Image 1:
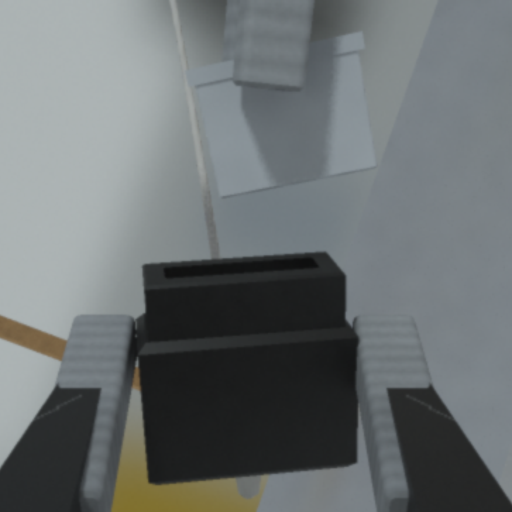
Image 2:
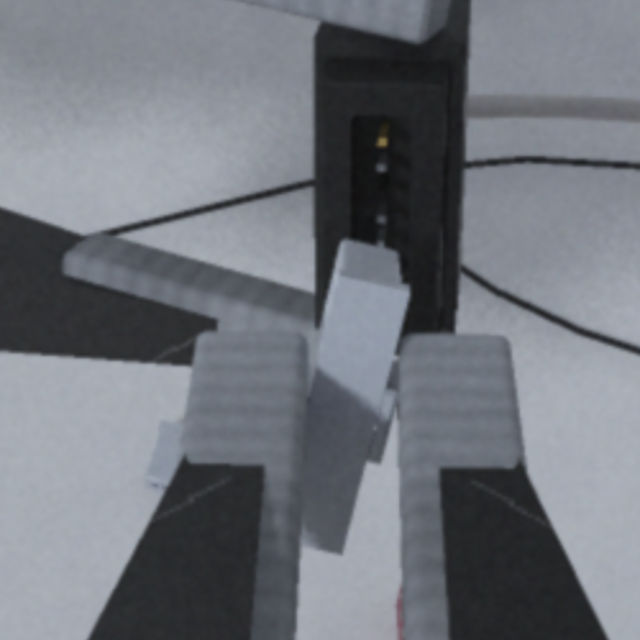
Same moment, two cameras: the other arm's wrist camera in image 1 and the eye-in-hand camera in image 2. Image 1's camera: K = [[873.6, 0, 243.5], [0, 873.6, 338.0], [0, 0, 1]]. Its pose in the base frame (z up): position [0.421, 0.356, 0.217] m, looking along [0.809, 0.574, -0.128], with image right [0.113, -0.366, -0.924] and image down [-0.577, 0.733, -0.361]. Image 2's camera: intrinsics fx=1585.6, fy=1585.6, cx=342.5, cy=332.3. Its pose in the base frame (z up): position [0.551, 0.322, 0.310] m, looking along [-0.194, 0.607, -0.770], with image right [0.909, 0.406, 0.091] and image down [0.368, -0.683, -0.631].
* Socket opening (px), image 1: (240, 267)
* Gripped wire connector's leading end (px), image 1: (298, 181)
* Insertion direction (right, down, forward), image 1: [0.03, 0.93, 0.36]
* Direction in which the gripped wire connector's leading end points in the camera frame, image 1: [0.21, 0.93, 0.29]
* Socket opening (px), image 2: (379, 225)
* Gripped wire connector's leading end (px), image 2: (342, 356)
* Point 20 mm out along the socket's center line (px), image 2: (360, 317)
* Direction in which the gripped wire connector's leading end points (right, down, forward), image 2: [0.01, -0.28, 0.96]
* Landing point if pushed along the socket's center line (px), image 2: (355, 301)
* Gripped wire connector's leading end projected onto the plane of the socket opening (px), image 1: (299, 268)
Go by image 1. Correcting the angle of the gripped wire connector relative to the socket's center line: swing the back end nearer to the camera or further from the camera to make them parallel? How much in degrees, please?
Nearer, 4°
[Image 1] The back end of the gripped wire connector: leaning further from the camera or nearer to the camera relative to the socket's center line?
Further
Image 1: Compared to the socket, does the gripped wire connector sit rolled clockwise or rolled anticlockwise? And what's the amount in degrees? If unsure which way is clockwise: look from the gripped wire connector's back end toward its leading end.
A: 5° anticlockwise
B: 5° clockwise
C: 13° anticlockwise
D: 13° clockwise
D
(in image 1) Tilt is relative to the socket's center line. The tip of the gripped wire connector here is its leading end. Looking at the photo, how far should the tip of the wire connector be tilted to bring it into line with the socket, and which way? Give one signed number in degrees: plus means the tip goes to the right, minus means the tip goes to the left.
-10°
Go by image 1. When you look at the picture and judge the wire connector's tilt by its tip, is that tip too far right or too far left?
The tip is too far right.
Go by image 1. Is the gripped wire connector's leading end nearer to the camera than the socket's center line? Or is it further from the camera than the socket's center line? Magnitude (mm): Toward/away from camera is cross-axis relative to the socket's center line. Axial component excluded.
Nearer, 1 mm
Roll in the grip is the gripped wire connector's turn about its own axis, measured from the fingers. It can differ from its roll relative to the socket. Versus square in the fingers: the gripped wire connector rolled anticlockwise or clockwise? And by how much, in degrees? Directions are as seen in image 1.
Clockwise, 13°
